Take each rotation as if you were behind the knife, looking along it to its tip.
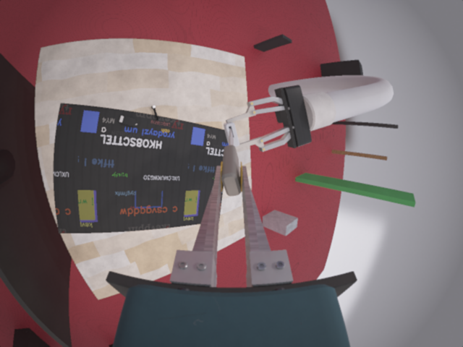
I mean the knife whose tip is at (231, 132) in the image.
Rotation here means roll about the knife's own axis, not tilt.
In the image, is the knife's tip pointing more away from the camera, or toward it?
Away
